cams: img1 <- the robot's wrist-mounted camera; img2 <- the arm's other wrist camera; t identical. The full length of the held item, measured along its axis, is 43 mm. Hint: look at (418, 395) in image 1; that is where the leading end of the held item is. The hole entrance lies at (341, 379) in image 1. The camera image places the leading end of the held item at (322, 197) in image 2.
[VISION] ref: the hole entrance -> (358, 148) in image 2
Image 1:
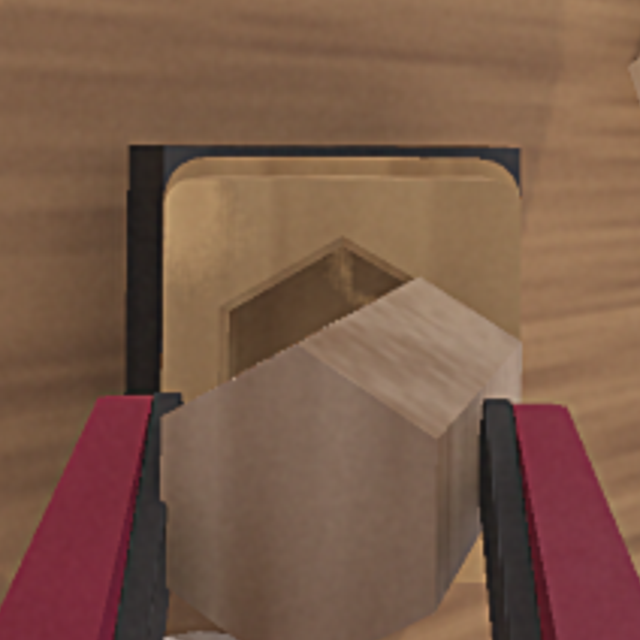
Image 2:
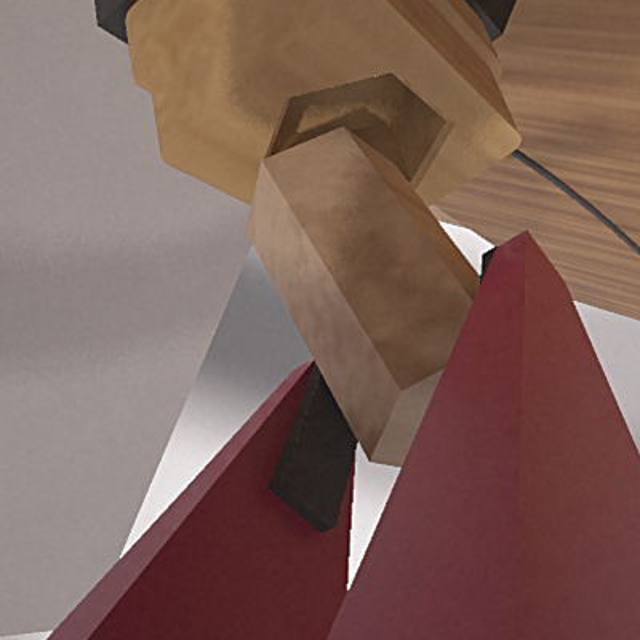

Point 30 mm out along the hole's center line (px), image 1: (342, 442)
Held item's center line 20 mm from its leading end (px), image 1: (370, 440)
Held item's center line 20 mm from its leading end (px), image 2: (379, 285)
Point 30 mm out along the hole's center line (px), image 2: (411, 317)
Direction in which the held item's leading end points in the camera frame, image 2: [-0.51, -0.68, 0.52]
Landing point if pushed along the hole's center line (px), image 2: (316, 174)
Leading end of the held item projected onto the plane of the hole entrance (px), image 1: (415, 387)
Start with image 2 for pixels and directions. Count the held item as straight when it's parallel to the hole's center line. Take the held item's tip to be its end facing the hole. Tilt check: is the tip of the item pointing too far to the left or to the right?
left
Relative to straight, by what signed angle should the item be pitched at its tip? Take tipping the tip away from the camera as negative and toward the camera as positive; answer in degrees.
+9°
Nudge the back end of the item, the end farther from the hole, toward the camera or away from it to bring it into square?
Away from it
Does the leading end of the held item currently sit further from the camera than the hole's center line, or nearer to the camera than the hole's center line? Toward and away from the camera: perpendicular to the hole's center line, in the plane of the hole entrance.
Further
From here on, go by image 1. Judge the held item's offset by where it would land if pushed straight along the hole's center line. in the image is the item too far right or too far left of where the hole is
too far right
